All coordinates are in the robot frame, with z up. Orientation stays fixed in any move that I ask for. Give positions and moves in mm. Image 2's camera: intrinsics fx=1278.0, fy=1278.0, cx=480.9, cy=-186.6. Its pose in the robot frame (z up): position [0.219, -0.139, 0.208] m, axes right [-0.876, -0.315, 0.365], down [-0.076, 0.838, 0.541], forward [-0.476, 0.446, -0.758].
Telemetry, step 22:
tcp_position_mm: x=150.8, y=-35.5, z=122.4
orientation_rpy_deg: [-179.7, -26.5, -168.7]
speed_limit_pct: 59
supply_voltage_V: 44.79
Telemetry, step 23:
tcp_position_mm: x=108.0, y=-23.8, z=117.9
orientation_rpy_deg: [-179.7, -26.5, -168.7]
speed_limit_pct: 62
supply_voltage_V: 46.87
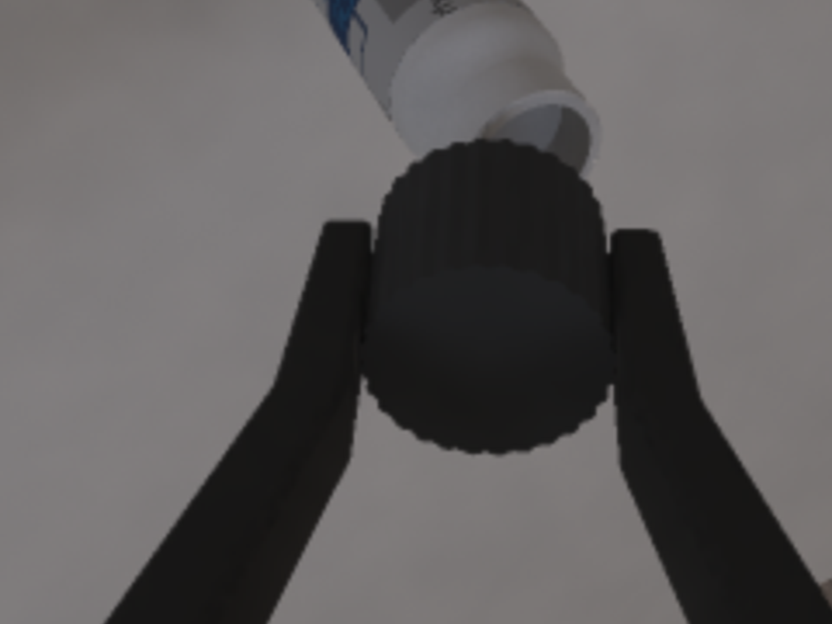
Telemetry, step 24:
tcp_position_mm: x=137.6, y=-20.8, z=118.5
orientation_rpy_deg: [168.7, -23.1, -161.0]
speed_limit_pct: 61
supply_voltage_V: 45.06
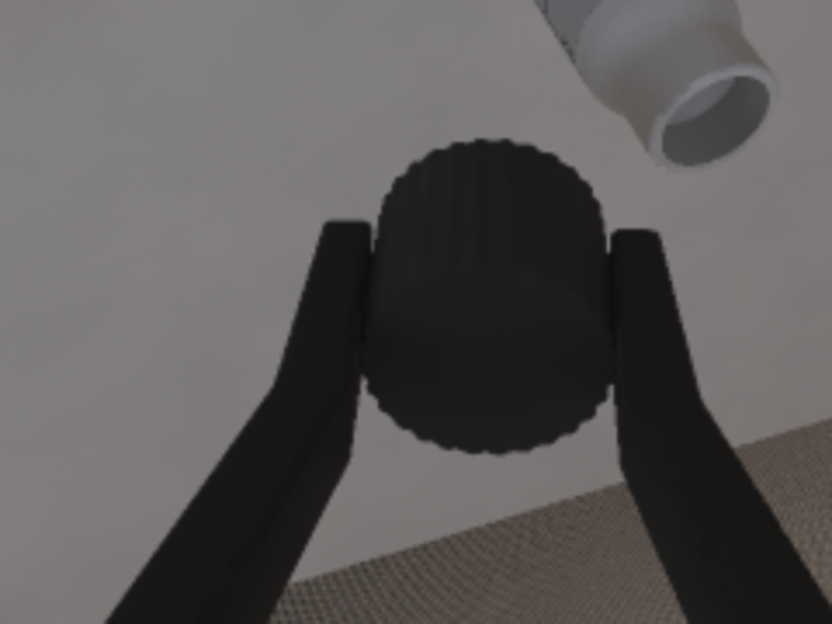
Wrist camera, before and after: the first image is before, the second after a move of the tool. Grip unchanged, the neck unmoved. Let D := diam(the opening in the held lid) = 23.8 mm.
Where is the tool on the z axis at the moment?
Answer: 118.5 mm
